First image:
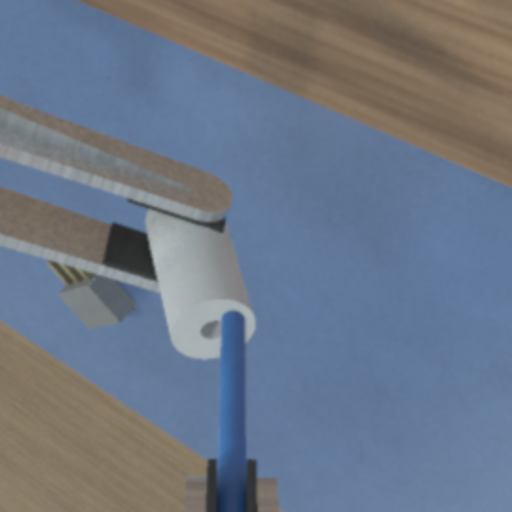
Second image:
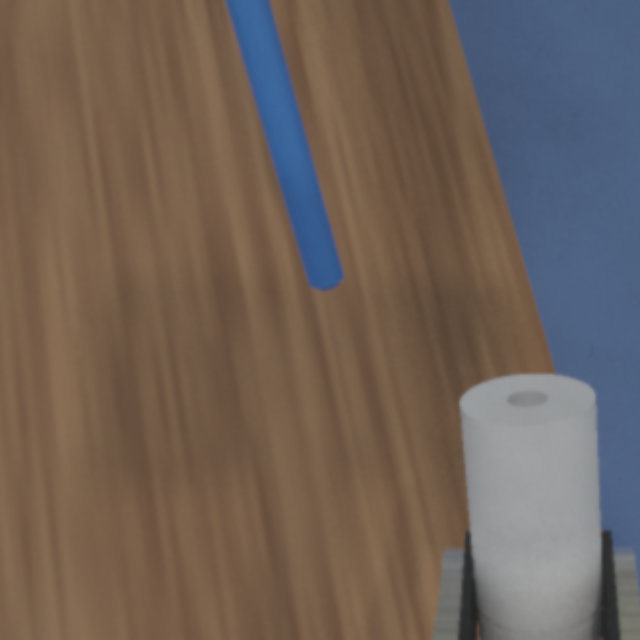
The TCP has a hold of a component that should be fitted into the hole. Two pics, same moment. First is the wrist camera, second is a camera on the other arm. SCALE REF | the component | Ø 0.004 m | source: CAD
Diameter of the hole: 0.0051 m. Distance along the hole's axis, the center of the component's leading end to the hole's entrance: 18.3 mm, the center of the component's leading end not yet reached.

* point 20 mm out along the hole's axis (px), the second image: (517,241)
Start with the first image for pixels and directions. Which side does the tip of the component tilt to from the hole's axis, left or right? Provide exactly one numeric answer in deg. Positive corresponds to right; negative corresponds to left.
10.0
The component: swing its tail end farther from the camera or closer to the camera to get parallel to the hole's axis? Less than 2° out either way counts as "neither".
farther
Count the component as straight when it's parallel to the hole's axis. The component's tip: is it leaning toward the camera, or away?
away
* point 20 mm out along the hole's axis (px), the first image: (234,409)
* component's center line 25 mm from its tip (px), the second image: (267,70)
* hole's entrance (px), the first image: (213,330)
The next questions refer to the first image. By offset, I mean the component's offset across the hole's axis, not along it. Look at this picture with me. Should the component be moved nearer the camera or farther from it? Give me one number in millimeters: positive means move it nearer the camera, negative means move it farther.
-22.4 mm
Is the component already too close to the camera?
Yes
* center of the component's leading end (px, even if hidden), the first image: (233,317)
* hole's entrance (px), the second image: (527,398)
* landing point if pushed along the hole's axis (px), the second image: (346,433)
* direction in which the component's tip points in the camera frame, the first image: [0.03, -0.59, 0.80]
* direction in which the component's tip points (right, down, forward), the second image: [0.16, 0.81, 0.57]
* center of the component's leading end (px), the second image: (327,284)
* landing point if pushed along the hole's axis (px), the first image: (212,244)
